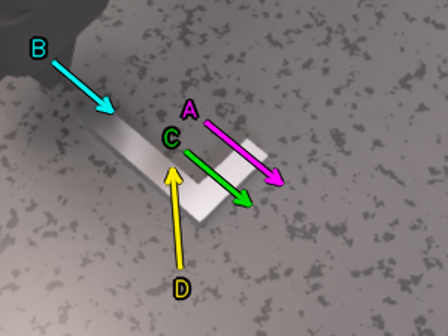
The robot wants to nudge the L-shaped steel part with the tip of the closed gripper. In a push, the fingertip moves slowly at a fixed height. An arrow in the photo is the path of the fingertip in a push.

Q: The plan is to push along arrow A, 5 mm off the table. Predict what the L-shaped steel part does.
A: It slides, and turns clockwise by about 25° (seen from above).
